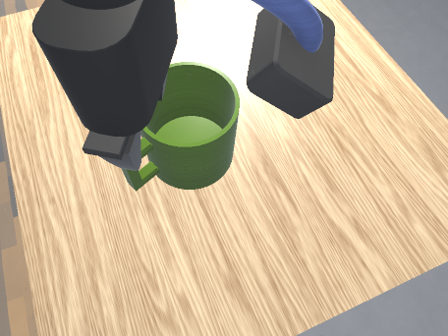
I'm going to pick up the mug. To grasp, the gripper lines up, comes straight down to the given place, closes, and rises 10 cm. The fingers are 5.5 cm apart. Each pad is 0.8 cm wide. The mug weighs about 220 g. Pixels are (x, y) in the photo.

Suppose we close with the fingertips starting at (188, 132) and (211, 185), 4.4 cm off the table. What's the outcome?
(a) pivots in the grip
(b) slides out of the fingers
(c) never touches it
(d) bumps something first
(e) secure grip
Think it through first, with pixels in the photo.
Way in: clear.
The fingers overlap it by 3.7 cm from their tips.
Width at the pads: 0.3 cm
Once gripped, the pads press on it head-on.
Weight: about 220 g
Center of mass: (184, 136), 3.9 cm horizontally from the middle of where it's gripped
The pads can hold that.
Answer: e
